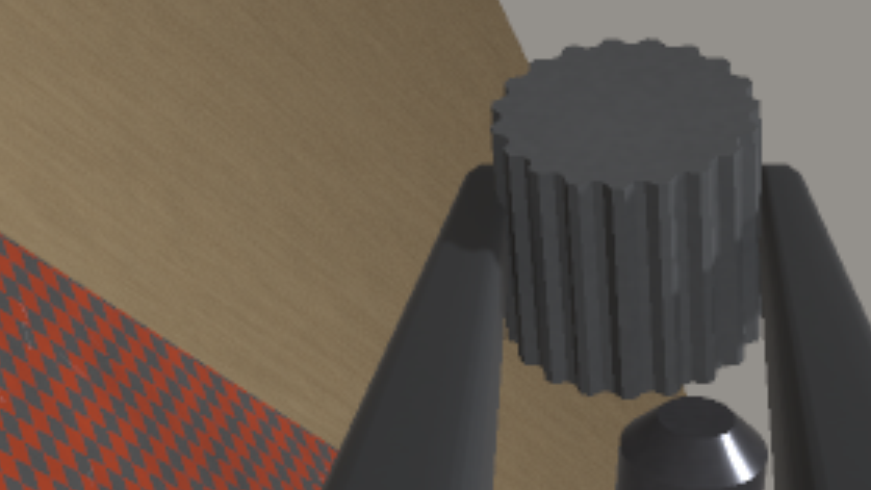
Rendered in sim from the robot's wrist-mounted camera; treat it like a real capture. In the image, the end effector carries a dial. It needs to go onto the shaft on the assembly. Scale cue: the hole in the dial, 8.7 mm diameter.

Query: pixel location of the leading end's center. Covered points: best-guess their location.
(634,318)
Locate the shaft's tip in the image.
(696,417)
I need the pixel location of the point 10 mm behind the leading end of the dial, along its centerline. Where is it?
(627,168)
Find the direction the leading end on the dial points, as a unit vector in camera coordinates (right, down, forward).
[0.04, 0.81, 0.59]
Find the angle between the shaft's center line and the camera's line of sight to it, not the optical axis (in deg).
58
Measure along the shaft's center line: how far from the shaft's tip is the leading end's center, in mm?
5.6 mm
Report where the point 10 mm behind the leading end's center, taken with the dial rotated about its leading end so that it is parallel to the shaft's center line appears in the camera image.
(649,157)
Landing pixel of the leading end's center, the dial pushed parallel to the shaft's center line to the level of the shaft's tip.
(627,403)
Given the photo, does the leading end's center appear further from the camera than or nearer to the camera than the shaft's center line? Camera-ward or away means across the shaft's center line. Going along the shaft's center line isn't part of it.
Further
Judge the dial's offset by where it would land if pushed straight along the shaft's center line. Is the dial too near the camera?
No
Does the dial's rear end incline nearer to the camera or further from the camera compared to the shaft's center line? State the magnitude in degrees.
8° nearer
